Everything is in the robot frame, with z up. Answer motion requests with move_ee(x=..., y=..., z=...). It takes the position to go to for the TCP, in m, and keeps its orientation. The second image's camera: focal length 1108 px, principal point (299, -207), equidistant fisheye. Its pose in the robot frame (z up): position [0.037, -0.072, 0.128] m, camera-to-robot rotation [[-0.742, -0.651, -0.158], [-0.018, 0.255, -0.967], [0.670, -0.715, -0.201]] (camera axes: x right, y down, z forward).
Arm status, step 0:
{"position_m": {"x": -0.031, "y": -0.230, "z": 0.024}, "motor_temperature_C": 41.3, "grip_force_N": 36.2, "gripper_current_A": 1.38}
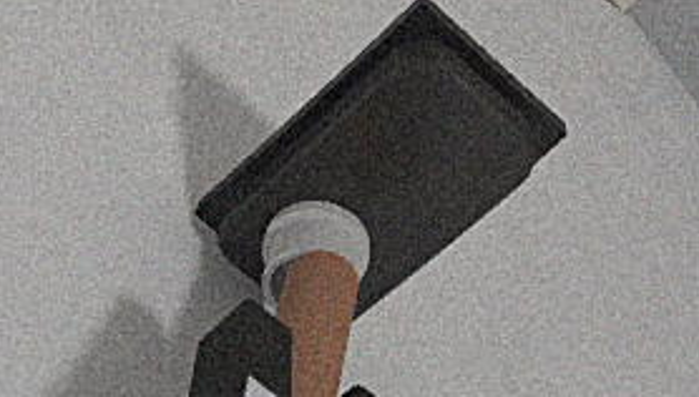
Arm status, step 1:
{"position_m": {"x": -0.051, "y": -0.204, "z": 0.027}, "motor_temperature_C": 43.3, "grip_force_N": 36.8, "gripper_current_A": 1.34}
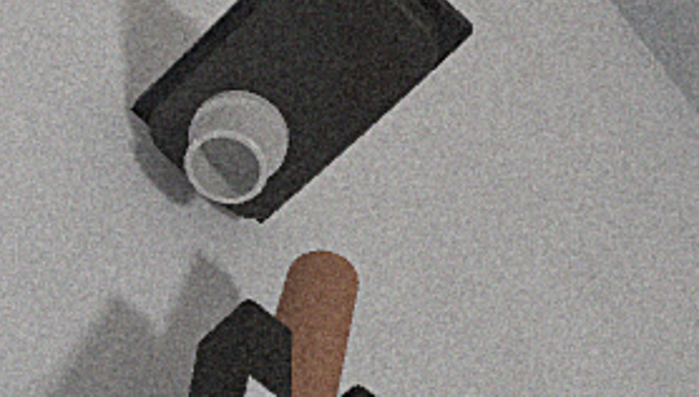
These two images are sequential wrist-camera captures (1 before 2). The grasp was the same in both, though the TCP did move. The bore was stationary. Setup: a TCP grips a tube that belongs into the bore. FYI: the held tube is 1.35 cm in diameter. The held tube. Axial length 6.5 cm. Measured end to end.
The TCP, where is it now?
{"x": -0.051, "y": -0.204, "z": 0.027}
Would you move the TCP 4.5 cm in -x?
move_ee(x=-0.096, y=-0.204, z=0.027)
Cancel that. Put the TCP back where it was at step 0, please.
move_ee(x=-0.031, y=-0.230, z=0.024)
